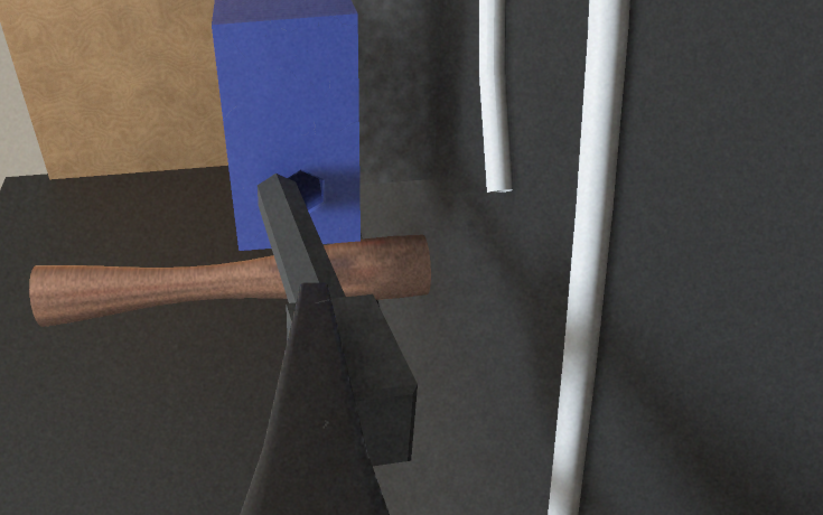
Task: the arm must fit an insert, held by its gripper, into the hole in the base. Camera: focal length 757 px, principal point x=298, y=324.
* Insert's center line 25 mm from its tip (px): x=292, y=236
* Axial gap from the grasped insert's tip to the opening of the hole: 2 mm
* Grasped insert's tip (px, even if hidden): x=276, y=192

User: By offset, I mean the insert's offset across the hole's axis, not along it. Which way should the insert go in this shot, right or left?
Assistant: It should go right.

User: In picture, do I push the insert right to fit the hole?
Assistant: Yes
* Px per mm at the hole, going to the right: 3.9
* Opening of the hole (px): x=302, y=193

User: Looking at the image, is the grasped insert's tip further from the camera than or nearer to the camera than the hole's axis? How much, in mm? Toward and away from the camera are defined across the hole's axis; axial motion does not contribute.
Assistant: 2 mm nearer

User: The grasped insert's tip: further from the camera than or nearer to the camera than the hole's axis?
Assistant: Nearer
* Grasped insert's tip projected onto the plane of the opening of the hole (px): x=276, y=189
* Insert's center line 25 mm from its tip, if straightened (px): x=280, y=241
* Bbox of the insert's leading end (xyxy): [259, 176, 292, 209]
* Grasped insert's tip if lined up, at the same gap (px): x=303, y=196

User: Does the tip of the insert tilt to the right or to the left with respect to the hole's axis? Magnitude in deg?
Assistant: 6.8° left

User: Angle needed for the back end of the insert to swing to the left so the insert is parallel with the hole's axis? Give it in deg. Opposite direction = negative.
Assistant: 6.8

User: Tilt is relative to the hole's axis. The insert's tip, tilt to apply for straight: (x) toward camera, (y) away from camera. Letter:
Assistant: x

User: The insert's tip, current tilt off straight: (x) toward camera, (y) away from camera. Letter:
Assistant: y
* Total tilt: 7.0°
